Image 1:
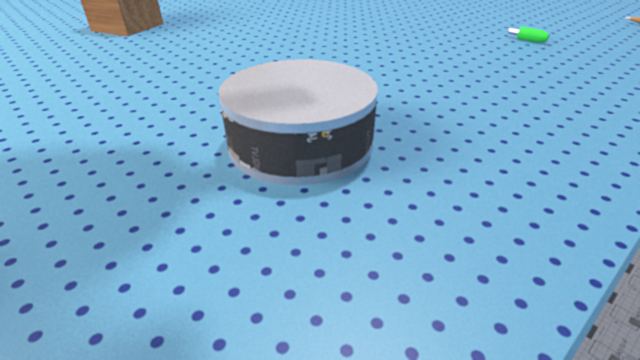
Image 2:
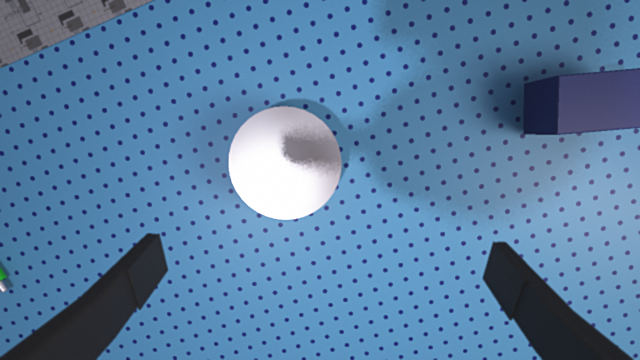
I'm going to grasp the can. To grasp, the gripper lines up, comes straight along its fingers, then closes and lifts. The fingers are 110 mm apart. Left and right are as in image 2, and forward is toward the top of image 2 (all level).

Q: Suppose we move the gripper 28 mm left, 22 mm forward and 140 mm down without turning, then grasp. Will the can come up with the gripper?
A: Yes.

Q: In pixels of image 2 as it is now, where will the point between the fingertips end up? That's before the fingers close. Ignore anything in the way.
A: (289, 156)

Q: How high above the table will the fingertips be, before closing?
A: 25 mm

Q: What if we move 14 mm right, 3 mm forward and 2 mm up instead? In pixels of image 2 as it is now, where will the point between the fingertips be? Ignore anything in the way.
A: (367, 251)

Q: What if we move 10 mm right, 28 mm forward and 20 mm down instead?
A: (351, 167)
